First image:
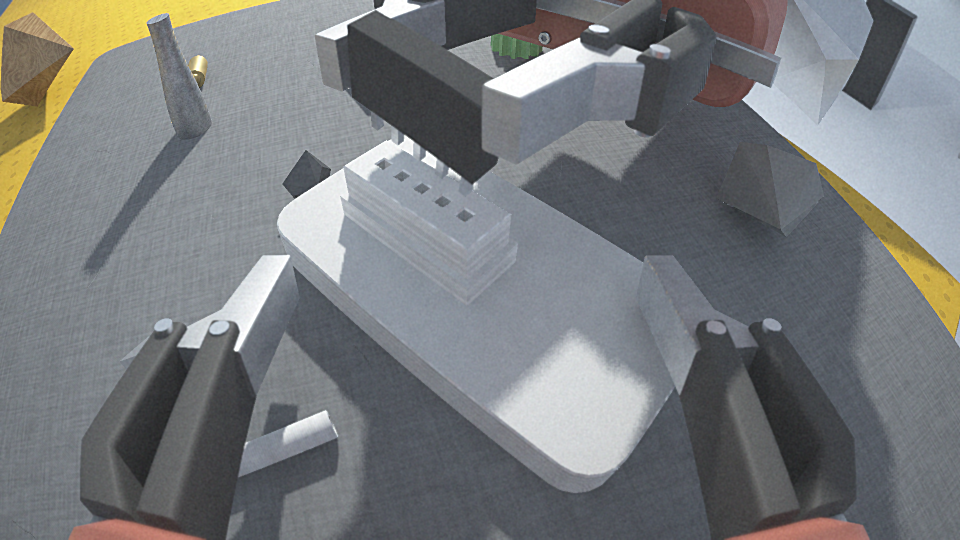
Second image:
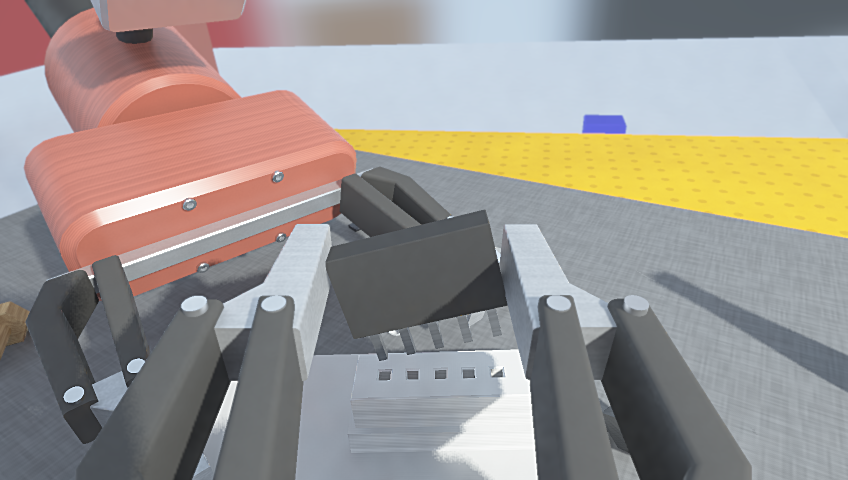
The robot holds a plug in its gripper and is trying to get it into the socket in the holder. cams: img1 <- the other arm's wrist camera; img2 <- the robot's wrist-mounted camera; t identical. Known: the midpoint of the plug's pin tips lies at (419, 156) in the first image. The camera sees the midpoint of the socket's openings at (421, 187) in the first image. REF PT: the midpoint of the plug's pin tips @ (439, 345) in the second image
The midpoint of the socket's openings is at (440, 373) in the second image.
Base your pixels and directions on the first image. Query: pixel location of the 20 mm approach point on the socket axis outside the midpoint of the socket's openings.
(418, 127)

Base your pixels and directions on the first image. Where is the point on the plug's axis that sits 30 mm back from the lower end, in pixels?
(424, 68)

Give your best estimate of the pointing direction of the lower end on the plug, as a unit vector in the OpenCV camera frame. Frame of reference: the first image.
[-0.12, 0.46, 0.88]

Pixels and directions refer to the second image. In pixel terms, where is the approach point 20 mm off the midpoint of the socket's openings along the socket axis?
(437, 318)

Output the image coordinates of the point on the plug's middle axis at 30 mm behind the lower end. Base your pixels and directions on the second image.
(410, 250)

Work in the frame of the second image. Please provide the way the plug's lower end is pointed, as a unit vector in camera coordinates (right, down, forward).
[0.26, 0.87, 0.41]

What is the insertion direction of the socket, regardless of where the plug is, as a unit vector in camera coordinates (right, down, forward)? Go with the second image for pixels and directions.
[0.06, 0.86, 0.51]

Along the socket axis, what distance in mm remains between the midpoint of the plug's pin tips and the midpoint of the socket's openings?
10.5 mm

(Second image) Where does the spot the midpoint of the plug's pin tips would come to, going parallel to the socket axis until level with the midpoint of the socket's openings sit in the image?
(441, 373)

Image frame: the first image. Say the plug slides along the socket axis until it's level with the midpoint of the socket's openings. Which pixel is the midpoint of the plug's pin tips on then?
(421, 186)

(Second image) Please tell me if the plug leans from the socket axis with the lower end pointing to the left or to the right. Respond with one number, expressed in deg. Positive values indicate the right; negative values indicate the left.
11.7

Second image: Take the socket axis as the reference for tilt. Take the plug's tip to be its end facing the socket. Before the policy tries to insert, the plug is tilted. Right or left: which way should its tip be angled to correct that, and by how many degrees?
Left, 11.7 degrees

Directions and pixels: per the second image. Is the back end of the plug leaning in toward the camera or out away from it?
away

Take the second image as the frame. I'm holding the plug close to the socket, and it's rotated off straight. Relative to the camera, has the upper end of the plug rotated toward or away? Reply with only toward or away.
away

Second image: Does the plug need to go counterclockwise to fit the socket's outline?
No

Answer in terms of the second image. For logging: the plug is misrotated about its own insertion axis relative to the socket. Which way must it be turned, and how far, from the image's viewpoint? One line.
clockwise 1.7 degrees

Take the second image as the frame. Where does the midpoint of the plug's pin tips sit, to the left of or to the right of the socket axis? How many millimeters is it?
Right, 0.2 mm
